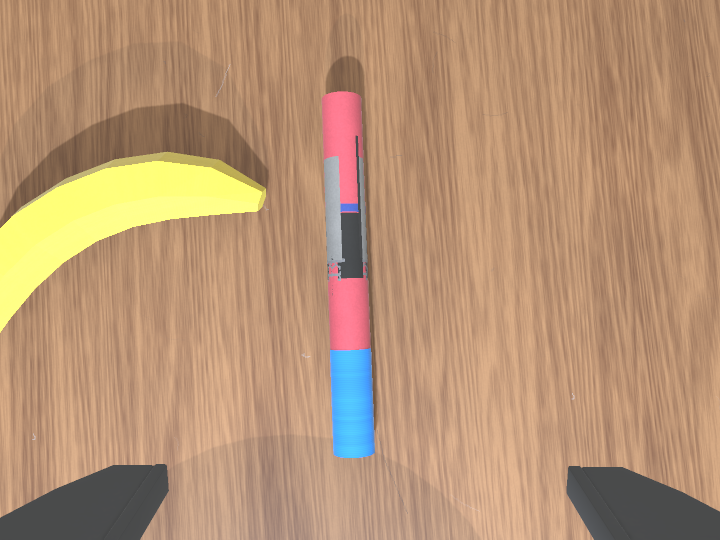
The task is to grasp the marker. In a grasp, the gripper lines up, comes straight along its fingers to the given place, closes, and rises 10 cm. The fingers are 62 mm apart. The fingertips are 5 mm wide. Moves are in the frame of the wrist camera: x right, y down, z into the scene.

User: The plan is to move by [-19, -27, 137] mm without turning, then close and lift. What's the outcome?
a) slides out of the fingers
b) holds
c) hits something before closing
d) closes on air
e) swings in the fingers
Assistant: b

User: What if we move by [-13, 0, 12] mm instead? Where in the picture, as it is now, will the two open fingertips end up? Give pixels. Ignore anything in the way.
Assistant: [116, 451] and [464, 452]

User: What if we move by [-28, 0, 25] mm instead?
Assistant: [72, 430] and [379, 431]

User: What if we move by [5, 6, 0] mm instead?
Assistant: [202, 513] and [599, 515]
